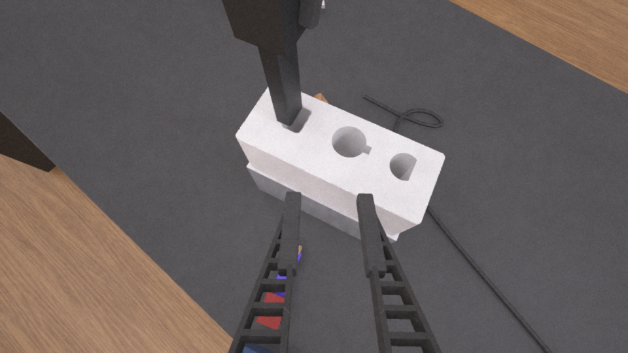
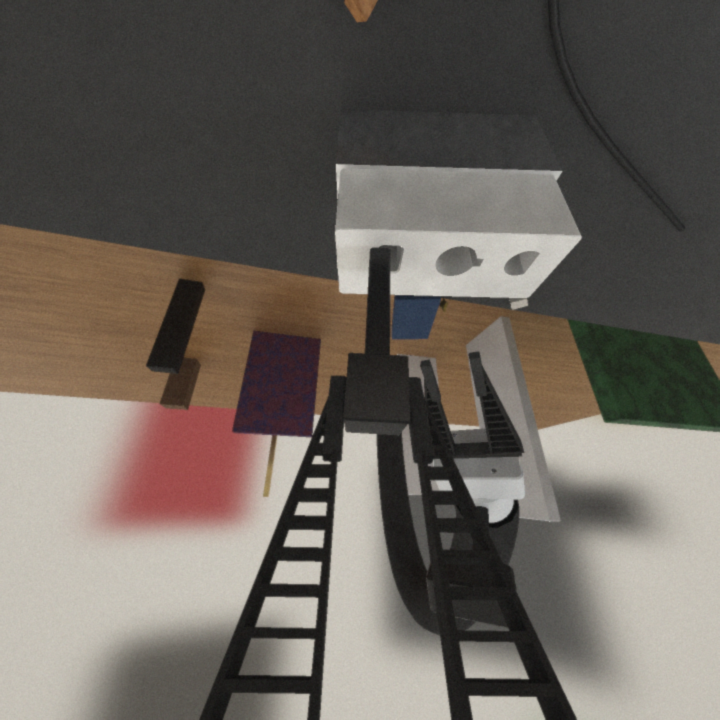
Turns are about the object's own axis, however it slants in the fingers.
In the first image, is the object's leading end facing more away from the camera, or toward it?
Away
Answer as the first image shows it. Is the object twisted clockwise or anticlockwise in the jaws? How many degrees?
0°
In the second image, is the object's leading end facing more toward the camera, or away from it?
Away
